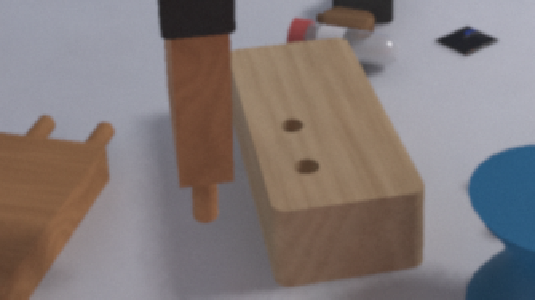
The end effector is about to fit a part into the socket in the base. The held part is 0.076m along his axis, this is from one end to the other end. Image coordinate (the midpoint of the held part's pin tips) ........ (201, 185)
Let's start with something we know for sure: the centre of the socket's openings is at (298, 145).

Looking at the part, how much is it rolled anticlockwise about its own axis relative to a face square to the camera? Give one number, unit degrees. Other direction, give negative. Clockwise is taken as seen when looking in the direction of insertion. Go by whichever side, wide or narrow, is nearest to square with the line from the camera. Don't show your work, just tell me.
4
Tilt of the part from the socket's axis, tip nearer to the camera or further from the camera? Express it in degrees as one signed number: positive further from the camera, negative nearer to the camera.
8
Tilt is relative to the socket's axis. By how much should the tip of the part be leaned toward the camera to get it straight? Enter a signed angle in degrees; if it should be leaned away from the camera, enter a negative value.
8°
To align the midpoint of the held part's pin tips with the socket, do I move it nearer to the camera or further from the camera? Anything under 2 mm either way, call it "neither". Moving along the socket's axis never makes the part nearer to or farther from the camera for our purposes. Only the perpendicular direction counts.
Further
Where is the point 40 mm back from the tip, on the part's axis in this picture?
(194, 48)
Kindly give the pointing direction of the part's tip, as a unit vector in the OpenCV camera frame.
[0.00, 0.89, 0.46]
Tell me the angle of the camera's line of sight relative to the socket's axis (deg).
57 deg
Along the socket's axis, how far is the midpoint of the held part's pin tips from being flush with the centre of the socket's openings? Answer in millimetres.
6.0 mm
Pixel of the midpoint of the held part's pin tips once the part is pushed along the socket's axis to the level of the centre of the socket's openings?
(202, 206)
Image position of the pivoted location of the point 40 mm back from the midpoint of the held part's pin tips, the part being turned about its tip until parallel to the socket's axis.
(190, 34)
